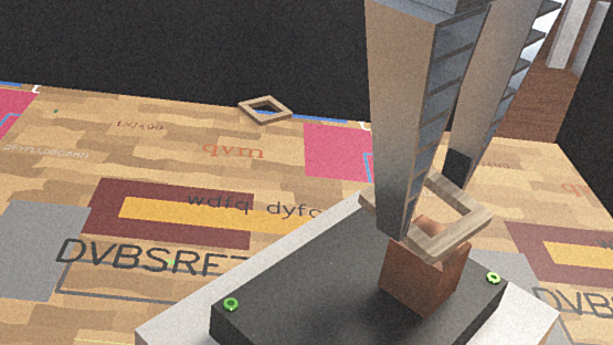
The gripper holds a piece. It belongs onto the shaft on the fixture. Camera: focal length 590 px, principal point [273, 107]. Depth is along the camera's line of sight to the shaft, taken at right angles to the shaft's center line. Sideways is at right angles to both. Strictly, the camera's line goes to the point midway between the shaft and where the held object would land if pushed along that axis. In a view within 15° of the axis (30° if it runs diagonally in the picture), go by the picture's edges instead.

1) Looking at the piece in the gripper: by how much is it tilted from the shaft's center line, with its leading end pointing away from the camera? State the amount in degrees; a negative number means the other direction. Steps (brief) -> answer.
If it were straight, the piece would be seen about 55° from end-on
It's seen about 47° from end-on
Its back end leans 55 - 47 = 8° toward the camera, so its leading end points away from the camera
So: 8
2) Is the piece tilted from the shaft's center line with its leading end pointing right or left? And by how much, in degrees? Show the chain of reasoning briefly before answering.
Leading end at [423, 212]
10 mm back along its center line: [429, 194]
If it were straight, that would be at [429, 192]
The difference has a component of 1.5 px right
At about 2.66 px/mm, that's 1.5 / 2.66 = 0.6 mm
Its back end leans asin(0.6 / 10) = 3° that way, so its leading end points left
So: left, 3 degrees
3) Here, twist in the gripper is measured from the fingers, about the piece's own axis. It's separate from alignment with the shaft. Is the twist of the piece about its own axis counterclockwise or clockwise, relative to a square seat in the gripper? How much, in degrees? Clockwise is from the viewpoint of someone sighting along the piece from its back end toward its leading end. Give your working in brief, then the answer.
Across its leading end, its midline runs from [387, 183] to [461, 244]
Square in the fingers, that would run from [384, 185] to [464, 242]
So it's rolled about 6° clockwise
So: clockwise, 6 degrees
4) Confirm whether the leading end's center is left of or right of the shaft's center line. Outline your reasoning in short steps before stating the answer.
Leading end at [423, 212], shaft at [432, 237]
Gap along the axis ≈ 11.5 mm
Pushed straight on, it lands at [416, 234]
Its miss has a component of 16.2 px left
Scale that way ≈ 2.55 px/mm
Offset = 16.2 / 2.55 = 6.4 mm
So: left
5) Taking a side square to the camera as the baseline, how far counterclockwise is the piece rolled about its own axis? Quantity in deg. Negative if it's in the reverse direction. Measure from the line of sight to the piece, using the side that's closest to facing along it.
-26
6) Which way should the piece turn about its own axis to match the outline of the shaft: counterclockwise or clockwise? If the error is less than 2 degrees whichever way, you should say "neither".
counterclockwise
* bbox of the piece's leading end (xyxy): [355, 167, 490, 267]
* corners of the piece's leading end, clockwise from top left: [355, 201], [417, 167], [490, 223], [429, 267]
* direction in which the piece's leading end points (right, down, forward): [-0.11, 0.80, 0.60]
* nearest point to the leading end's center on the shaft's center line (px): [439, 215]
